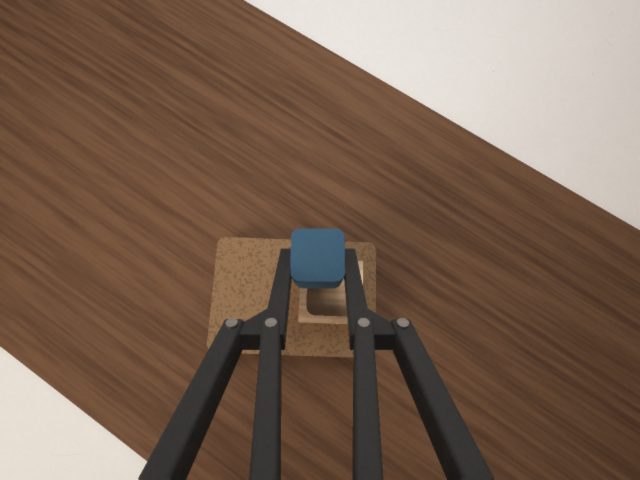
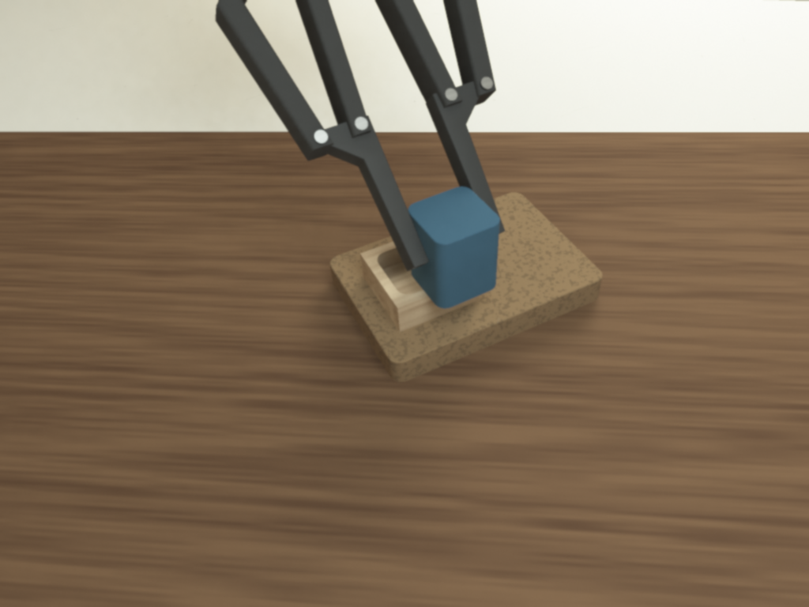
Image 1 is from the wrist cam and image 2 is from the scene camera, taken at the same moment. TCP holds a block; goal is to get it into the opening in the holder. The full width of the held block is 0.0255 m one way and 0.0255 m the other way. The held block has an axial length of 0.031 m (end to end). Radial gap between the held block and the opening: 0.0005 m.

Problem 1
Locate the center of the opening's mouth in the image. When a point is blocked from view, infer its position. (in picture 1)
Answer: [331, 291]
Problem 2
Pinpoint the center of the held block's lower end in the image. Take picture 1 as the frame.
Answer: [318, 265]
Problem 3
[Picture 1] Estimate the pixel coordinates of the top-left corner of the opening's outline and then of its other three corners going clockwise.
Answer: [308, 265], [356, 267], [355, 316], [305, 315]
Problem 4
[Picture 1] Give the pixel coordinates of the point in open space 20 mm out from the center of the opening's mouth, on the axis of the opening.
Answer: [333, 287]
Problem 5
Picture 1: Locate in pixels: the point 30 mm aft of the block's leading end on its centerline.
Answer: [317, 255]
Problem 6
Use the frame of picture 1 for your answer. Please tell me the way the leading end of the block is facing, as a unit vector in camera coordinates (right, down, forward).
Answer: [0.00, 0.23, 0.97]
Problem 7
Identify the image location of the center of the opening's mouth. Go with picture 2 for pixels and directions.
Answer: [418, 264]
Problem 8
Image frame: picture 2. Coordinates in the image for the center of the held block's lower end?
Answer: [453, 278]
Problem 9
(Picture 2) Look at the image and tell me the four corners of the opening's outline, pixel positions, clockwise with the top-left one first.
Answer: [373, 256], [432, 233], [465, 273], [402, 297]
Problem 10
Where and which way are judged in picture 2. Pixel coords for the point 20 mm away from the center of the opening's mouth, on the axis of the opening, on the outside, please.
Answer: [415, 224]
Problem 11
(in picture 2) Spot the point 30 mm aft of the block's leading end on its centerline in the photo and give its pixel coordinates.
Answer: [453, 215]
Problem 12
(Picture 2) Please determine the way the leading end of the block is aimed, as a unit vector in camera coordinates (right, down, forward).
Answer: [0.05, 0.70, 0.71]
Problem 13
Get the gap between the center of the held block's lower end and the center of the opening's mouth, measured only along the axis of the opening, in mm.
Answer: 0 mm
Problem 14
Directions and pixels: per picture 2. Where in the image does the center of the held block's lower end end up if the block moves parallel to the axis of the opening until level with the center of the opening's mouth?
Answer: [453, 279]
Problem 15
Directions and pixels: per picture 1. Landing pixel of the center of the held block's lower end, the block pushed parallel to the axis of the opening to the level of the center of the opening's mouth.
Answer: [318, 265]
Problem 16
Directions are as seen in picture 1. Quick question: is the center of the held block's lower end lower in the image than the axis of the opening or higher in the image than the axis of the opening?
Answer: Higher
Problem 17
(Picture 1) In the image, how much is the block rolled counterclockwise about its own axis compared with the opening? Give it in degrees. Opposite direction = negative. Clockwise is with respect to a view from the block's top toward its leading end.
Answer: 2
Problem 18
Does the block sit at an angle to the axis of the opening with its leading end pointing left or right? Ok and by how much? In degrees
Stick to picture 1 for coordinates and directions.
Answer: Right, 1°
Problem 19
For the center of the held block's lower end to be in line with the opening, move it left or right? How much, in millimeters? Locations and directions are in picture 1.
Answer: Right, 7 mm
